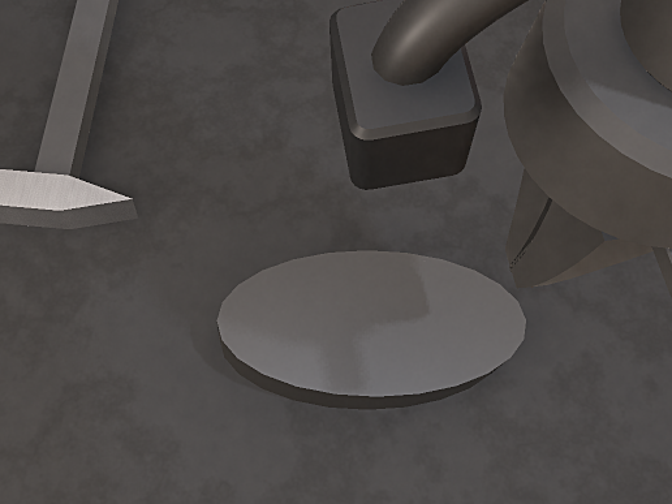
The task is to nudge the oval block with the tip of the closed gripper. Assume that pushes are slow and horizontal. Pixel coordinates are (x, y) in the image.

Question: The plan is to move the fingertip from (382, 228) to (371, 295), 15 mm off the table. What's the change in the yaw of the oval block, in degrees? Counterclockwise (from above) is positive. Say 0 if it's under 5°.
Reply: 0
